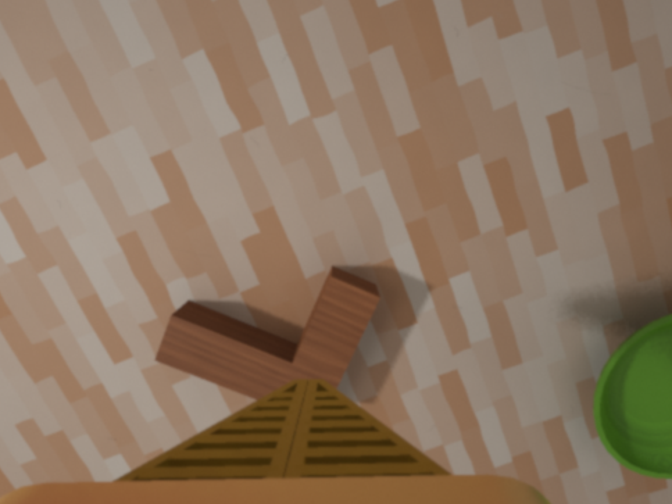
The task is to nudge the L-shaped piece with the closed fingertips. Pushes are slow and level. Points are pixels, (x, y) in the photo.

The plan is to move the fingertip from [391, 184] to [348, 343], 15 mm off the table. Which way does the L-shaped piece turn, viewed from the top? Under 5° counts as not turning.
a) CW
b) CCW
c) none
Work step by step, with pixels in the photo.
In the photo, it goes mostly down.
The center of mass is at [281, 347].
The push's line passes right of the center of mass.
Pushing down, right of the center of mass, turns it clockwise.
Answer: a
